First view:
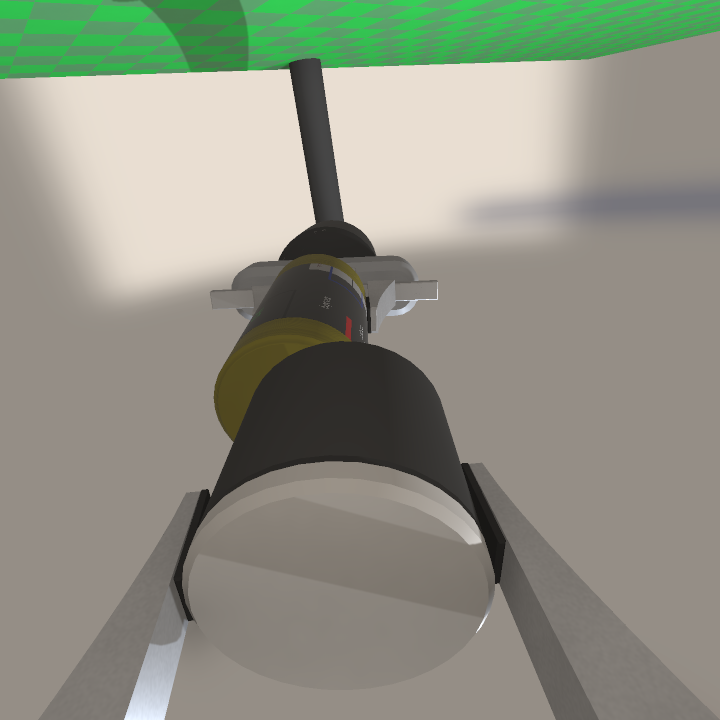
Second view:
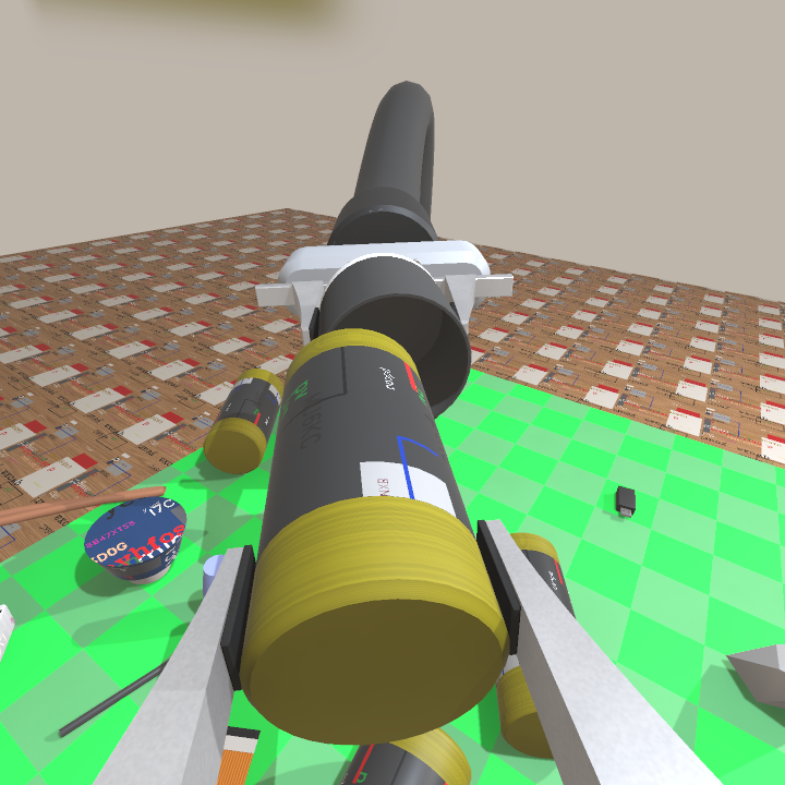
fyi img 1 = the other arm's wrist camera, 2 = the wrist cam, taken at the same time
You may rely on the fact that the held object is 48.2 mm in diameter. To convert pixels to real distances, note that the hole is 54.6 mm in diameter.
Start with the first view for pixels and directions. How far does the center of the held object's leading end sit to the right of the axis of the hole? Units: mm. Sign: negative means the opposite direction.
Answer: -17
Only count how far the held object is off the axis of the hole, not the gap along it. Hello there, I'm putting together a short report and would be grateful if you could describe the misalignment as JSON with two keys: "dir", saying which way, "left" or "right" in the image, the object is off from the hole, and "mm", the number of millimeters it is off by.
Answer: {"dir": "left", "mm": 17}
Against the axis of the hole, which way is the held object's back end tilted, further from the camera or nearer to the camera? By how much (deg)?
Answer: 0 deg
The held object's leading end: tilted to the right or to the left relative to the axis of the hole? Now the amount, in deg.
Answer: 0 deg
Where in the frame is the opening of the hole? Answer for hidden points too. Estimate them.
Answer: [346, 430]
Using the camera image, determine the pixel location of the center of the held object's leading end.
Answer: [291, 410]
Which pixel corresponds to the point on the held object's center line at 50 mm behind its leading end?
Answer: [308, 342]
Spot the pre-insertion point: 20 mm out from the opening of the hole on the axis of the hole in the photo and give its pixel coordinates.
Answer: [347, 395]
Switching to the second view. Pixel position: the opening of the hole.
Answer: [395, 367]
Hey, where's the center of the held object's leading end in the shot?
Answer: [352, 388]
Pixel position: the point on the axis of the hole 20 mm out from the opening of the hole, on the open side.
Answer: [403, 394]
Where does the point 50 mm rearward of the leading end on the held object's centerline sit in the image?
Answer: [361, 479]
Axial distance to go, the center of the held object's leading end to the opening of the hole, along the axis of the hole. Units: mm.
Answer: 6 mm
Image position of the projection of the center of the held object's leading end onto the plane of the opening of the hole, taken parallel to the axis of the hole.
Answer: [352, 380]
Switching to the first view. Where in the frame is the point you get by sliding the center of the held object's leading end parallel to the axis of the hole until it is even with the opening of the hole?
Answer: [288, 421]
